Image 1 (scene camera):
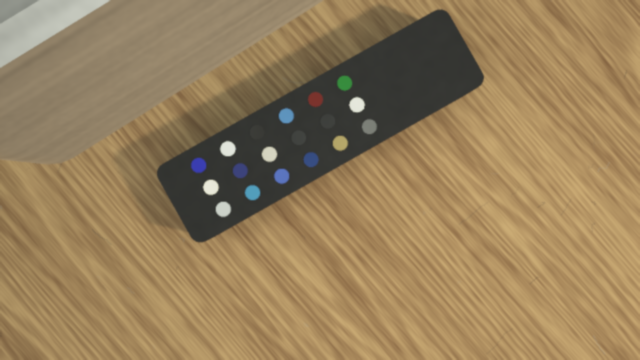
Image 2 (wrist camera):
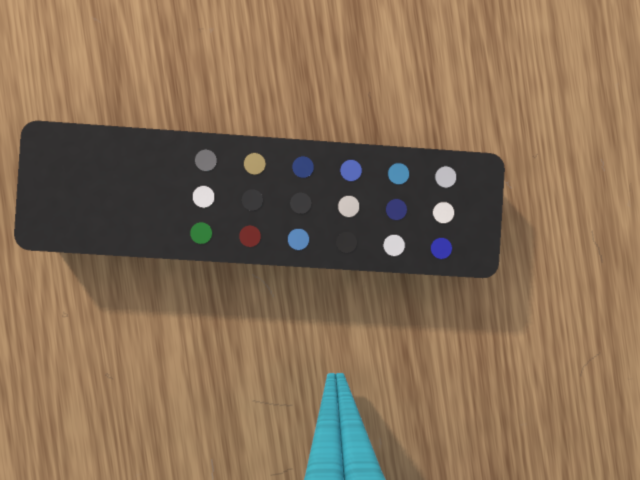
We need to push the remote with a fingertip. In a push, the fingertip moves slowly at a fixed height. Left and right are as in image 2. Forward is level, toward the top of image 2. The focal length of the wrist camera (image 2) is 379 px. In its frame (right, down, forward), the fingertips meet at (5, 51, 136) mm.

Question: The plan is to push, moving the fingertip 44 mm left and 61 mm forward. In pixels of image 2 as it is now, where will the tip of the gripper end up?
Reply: (211, 211)

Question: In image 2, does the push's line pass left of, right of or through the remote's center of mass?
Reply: Left of it

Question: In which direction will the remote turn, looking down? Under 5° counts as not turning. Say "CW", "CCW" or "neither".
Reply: CW

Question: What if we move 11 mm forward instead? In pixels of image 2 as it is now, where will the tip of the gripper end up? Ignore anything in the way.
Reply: (335, 348)
